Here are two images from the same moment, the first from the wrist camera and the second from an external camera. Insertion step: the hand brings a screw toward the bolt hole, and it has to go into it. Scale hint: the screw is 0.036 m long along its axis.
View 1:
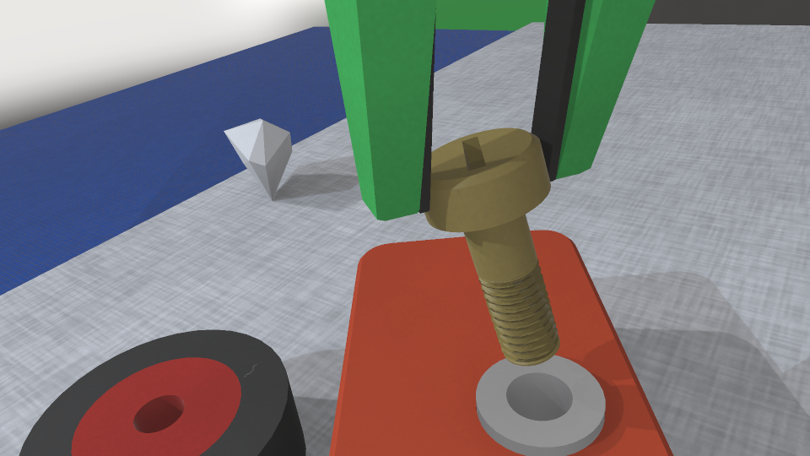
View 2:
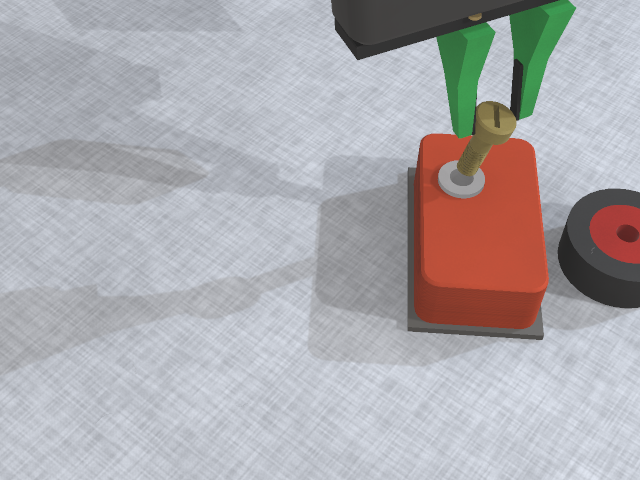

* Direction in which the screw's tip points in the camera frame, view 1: [0.32, 0.86, 0.40]
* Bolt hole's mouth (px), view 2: (461, 177)
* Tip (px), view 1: (531, 347)
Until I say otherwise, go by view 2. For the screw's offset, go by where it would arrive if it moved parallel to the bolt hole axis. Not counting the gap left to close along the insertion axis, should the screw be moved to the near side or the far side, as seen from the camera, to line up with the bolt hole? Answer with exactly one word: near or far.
far
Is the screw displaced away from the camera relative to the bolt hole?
No
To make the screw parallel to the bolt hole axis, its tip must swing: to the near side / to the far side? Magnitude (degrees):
Near side, 1°
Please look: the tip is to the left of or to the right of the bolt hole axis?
Right
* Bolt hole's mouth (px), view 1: (539, 395)
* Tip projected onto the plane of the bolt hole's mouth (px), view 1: (531, 385)
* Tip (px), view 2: (466, 168)
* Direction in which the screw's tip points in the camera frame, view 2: [-0.24, 0.55, 0.80]
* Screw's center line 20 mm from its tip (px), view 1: (501, 247)
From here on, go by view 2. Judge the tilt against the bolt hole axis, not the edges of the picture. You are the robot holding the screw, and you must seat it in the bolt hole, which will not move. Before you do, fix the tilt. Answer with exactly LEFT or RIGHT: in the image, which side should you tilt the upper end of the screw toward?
LEFT
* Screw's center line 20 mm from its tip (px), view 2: (482, 140)
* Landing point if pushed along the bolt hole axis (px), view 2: (463, 181)
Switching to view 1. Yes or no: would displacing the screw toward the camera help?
Yes
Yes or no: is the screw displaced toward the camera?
No
